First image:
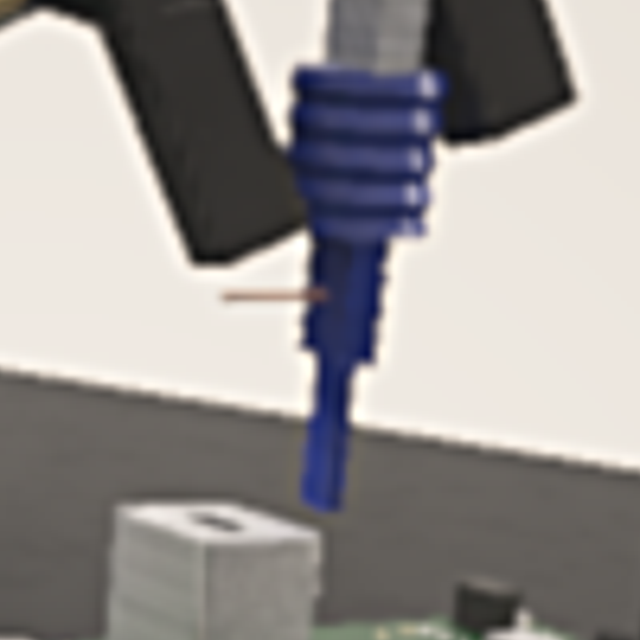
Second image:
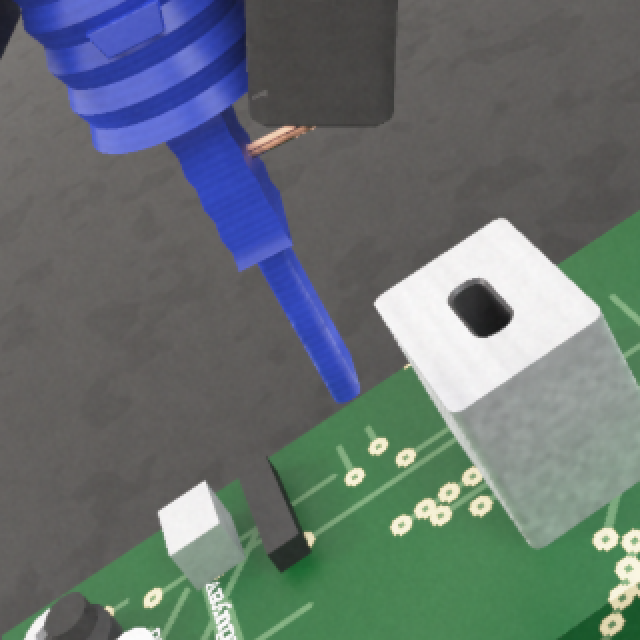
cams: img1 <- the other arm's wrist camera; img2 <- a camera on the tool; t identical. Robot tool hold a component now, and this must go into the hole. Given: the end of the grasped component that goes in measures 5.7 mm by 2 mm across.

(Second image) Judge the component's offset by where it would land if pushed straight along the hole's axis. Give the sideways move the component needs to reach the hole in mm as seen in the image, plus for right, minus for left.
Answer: +11.2 mm
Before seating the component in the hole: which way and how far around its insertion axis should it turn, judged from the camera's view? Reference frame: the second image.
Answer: counterclockwise 8.3°
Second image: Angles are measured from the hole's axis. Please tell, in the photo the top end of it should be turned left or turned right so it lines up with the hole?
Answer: left
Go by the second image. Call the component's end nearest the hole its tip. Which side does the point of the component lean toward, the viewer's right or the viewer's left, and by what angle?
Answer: The viewer's left, 2.8°
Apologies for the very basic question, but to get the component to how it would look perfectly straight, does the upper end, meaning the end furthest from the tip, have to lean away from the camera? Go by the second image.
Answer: No
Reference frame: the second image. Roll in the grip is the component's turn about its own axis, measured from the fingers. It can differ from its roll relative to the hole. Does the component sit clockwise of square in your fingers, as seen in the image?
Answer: No
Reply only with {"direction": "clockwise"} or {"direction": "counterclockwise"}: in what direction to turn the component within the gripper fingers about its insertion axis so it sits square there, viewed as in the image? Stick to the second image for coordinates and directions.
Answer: {"direction": "clockwise"}
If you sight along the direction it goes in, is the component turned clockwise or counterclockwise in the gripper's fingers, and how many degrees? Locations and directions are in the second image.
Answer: Counterclockwise, 8.5 degrees
